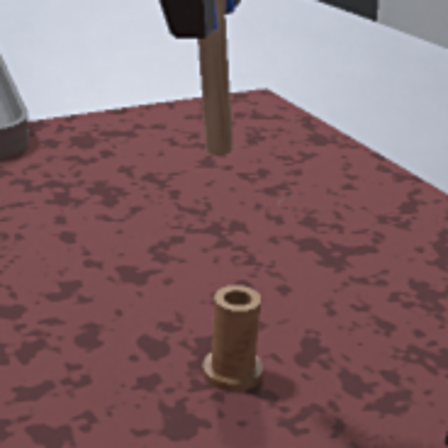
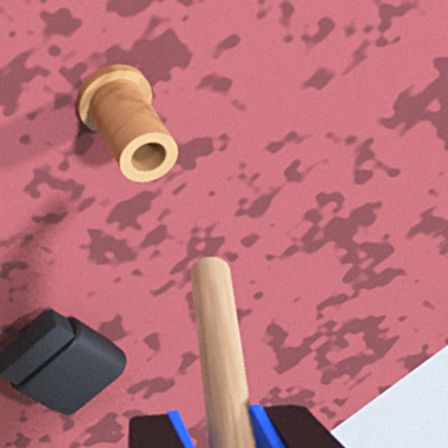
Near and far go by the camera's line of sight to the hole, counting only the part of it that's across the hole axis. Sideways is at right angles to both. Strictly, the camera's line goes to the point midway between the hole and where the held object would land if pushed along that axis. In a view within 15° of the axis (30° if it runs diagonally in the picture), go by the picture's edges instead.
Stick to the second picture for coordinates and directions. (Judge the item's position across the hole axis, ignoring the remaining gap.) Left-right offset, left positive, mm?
1 mm
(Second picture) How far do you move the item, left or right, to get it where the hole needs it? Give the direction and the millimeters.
1 mm right
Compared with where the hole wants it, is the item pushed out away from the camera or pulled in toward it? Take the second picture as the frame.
Pulled in
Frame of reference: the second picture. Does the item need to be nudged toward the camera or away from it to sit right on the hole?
Away from it
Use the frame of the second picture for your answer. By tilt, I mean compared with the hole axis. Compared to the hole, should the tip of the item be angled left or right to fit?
Left.
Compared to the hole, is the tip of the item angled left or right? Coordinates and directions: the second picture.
Right.
